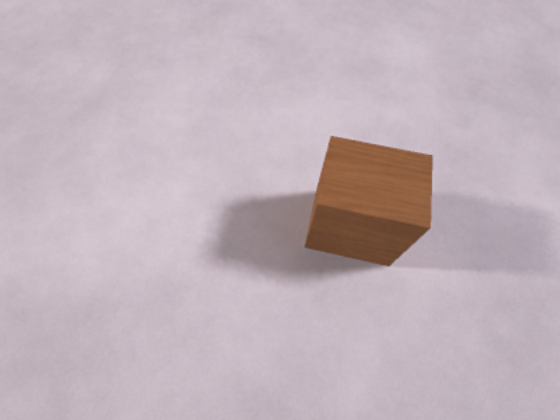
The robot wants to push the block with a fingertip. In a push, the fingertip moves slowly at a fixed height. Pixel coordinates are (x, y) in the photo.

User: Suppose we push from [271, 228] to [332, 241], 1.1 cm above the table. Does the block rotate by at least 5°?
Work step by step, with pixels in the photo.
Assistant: In the photo, it goes mostly right.
The center of mass is at [362, 206]. Projected to the push's height, it's at [355, 218].
The push's line passes below the center of mass.
Pushing right, below the center of mass, turns it counterclockwise.
Answer: Yes.
